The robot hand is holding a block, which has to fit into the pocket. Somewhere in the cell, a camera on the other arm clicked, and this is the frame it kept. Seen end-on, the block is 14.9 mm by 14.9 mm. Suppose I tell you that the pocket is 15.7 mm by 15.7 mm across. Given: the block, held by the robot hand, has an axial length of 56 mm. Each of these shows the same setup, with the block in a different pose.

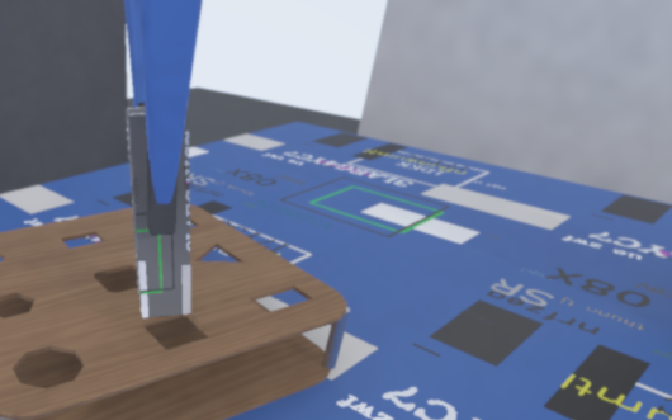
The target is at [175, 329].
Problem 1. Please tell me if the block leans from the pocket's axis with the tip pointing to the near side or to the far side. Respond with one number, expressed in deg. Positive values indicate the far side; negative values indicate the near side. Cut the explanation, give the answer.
-4.7
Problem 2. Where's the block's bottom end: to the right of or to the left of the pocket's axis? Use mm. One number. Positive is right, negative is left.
-3.9
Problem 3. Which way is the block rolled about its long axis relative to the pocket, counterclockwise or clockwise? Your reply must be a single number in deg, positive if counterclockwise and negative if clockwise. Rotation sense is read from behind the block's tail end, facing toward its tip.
-22.3
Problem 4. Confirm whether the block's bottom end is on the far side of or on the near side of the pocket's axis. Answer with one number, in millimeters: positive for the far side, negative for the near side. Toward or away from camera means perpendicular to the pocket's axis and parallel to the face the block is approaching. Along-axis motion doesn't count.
0.2
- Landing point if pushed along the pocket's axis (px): [163, 328]
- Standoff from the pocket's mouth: 8.3 mm

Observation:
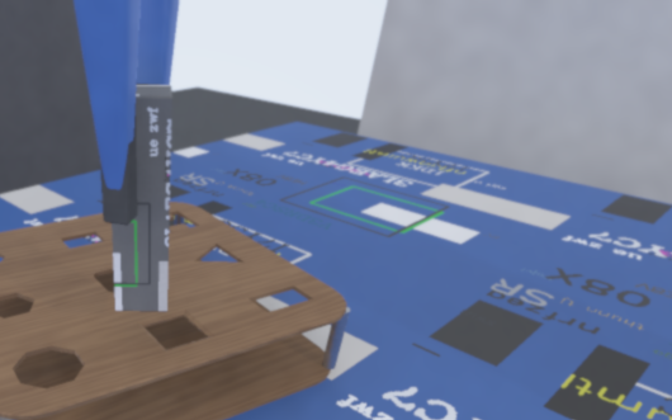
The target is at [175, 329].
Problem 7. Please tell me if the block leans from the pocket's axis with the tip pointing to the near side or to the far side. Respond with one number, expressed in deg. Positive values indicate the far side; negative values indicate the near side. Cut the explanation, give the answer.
0.0
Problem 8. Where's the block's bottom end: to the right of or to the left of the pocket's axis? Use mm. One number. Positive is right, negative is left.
-10.4
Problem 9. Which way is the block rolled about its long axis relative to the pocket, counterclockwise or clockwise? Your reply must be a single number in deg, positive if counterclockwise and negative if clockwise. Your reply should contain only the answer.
-29.5
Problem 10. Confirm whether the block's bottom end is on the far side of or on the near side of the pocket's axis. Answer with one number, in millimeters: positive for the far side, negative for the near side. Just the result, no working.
-5.8
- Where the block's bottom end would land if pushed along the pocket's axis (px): [142, 338]
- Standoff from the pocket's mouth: 14.3 mm

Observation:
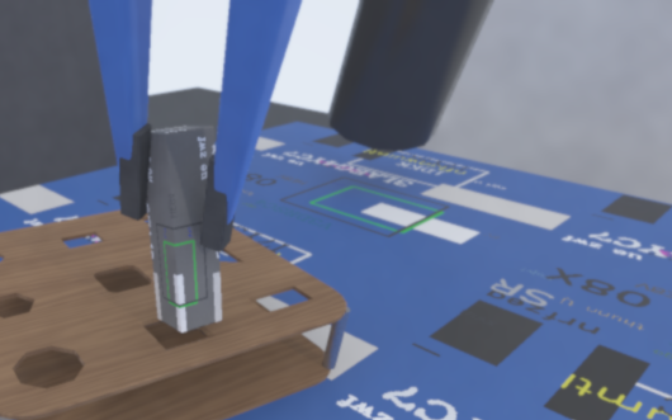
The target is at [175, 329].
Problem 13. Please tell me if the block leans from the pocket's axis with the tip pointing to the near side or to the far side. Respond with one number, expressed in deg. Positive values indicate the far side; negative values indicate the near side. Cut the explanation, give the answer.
-9.6
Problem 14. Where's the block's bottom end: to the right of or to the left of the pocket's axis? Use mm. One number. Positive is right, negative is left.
4.4
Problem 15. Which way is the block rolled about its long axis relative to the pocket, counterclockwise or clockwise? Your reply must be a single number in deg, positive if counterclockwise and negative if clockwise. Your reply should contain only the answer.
0.8
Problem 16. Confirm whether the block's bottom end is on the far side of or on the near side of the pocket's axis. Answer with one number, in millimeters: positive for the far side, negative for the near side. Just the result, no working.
0.5
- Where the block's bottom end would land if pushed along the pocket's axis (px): [189, 328]
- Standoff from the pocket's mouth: 3.3 mm

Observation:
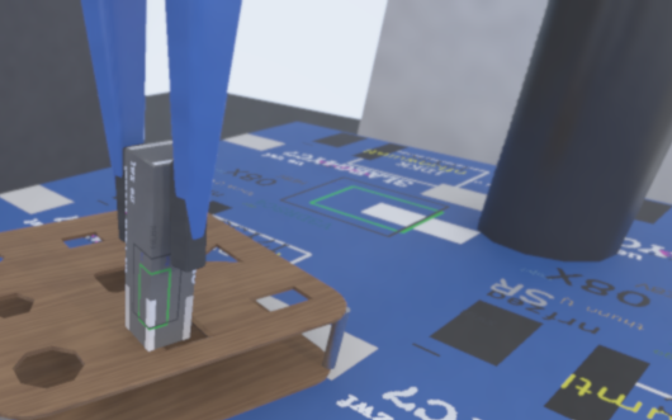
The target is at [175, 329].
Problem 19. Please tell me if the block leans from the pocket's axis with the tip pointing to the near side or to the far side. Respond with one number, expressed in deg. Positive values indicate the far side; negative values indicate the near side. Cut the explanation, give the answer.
2.9
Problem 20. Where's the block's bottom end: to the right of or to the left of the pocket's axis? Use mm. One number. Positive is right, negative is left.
-5.9
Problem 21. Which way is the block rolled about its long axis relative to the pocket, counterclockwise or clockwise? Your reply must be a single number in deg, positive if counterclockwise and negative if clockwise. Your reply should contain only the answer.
2.1
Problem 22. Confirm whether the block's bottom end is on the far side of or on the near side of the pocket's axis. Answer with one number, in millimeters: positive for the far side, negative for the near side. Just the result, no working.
-3.3
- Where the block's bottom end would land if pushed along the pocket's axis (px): [157, 334]
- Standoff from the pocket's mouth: 0.6 mm

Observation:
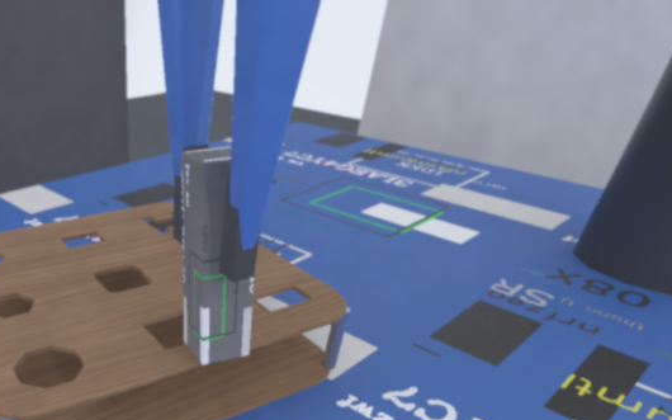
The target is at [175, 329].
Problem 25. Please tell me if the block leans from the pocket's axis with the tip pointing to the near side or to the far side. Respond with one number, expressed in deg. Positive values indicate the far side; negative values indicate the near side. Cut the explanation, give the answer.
-4.5
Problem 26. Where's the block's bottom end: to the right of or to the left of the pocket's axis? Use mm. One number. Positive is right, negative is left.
13.0
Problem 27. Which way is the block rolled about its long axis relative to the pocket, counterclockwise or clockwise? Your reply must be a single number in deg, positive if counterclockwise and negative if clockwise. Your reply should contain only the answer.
-9.7
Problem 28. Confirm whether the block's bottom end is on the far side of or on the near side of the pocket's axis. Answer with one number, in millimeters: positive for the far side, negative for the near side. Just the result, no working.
-11.3
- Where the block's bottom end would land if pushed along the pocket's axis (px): [215, 351]
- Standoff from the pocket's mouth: 0.9 mm

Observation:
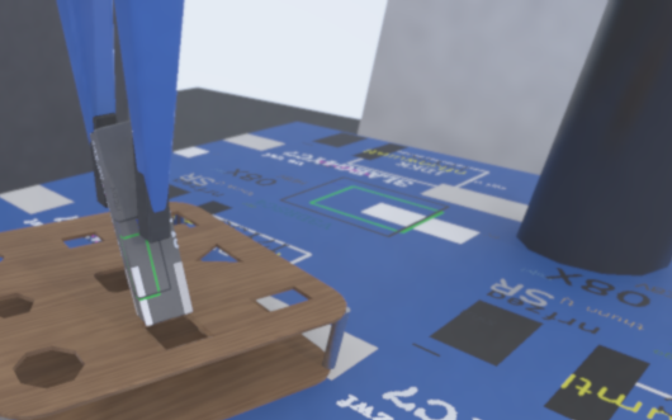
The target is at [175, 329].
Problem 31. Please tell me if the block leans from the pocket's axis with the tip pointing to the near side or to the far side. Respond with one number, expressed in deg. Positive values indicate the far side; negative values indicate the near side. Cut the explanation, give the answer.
-14.1
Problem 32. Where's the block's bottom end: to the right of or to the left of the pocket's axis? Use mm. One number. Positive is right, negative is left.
-3.8
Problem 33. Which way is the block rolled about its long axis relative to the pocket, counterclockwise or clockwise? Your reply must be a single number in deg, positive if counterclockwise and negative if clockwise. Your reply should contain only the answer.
-12.9
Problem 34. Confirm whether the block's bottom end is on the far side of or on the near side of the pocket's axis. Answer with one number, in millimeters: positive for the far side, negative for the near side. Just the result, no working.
-0.4
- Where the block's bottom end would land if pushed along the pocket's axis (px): [163, 329]
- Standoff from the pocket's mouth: 5.8 mm

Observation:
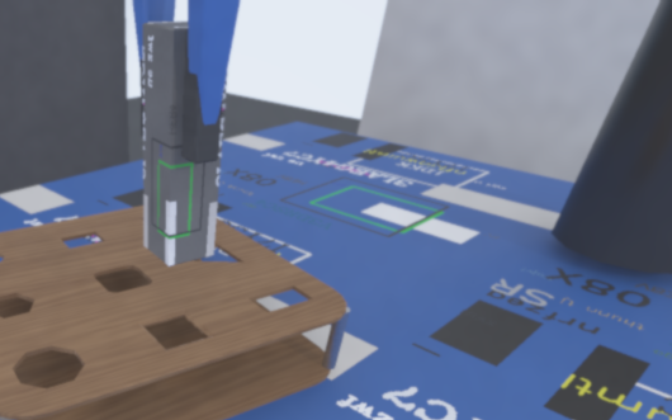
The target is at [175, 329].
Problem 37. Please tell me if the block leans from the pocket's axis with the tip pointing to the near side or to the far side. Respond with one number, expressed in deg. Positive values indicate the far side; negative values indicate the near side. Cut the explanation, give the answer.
0.0
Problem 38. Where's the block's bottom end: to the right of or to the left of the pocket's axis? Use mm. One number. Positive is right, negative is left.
0.0
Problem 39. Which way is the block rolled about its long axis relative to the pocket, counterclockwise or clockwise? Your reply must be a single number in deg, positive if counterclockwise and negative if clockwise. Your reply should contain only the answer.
0.0
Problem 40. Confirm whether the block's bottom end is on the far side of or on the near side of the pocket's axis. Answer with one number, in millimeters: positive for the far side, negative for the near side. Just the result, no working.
0.0
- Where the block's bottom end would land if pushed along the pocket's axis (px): [175, 329]
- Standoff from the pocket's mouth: 26.9 mm

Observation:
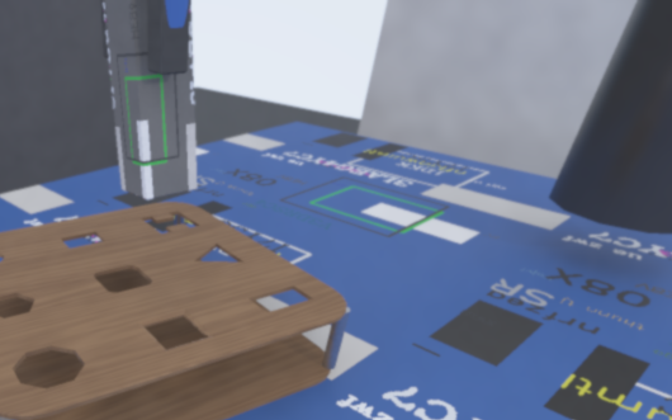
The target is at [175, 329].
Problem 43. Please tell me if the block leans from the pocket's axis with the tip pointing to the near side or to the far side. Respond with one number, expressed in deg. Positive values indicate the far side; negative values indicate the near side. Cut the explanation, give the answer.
-5.6
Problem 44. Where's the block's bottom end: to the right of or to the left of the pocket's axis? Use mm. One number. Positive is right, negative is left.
-5.8
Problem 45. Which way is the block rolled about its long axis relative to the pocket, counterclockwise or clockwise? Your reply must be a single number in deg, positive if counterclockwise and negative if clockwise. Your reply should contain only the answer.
0.0
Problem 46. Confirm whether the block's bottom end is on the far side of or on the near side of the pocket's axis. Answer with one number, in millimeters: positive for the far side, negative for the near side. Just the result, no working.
-2.9
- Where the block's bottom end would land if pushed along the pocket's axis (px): [157, 333]
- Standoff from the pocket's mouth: 45.8 mm
